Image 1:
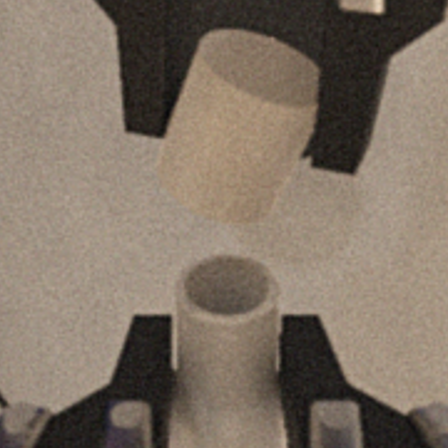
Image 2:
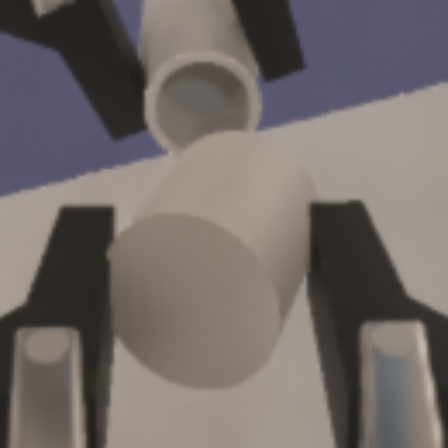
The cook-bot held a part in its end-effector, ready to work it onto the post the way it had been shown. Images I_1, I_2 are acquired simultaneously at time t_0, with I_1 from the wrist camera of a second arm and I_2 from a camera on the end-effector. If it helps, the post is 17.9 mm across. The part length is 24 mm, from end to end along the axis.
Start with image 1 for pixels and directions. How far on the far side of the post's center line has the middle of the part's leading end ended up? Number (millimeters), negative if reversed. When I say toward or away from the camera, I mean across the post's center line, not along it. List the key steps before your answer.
Image 1: leading end at (216, 180), post at (227, 285)
Image 2: leading end at (243, 206), post at (202, 108)
Let g be the gap along the axis, d the offset away from image 1's camera, and s the offset to the right in image 1
s ≈ -2.0 mm
In image 1 it looks 17.7 mm out along the axis: 0.77 g + 0.64 d + 0.01 s = 17.7
In image 2 it looks 13.6 mm out along the axis: 0.36 g + 0.89 d + 0.27 s = 13.6
Solving: g = 14.8 mm, d = 9.9 mm
Answer: 9.9

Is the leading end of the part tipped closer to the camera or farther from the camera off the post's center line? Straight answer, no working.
farther

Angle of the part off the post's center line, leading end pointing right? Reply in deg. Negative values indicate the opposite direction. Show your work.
Leading end at (216, 180)
20 mm back along its center line: (256, 87)
If it were straight, that would be at (217, 75)
The difference has a component of 39.7 px right
At about 6.16 px/mm, that's 39.7 / 6.16 = 6.4 mm
Its rear end leans asin(6.4 / 20) = 19° that way, so its leading end points left
Answer: -19
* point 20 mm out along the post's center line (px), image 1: (228, 185)
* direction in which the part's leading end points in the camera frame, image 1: [-0.32, 0.82, 0.47]
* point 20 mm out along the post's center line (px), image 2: (206, 163)
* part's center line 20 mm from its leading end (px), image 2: (198, 283)
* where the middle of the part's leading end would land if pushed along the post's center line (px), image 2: (237, 161)
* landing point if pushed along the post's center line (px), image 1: (216, 249)
